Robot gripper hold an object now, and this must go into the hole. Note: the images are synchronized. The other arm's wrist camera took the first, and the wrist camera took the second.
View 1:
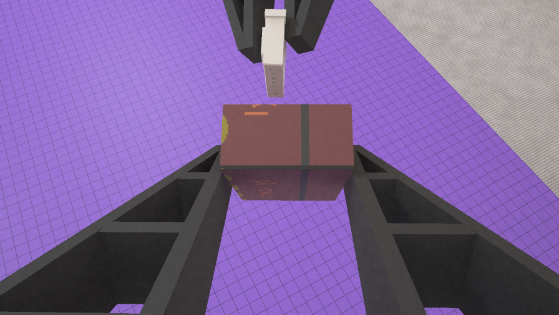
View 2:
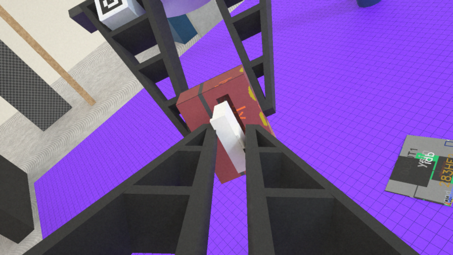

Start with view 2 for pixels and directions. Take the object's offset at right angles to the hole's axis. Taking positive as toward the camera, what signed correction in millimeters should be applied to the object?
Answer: -1.8 mm
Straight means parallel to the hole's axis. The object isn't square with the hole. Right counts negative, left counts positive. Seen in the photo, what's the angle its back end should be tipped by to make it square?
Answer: -2°
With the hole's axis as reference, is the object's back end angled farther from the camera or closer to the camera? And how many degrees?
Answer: 1° farther
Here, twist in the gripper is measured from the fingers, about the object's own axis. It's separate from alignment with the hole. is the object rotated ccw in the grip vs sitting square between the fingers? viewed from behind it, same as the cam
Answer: yes
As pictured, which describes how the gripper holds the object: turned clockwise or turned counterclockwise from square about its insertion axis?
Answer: It's held turned counterclockwise from square.
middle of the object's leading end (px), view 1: [274, 82]
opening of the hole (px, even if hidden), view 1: [275, 126]
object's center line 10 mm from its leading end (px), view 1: [275, 50]
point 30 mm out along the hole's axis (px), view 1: [276, 29]
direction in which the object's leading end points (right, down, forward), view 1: [-0.04, 0.96, -0.26]
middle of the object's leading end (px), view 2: [232, 125]
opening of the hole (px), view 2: [232, 118]
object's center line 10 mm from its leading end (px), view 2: [232, 137]
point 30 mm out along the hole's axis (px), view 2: [234, 152]
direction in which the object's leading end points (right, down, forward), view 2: [0.03, -0.42, 0.91]
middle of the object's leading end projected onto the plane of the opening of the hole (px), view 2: [231, 114]
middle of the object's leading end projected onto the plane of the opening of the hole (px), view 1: [273, 123]
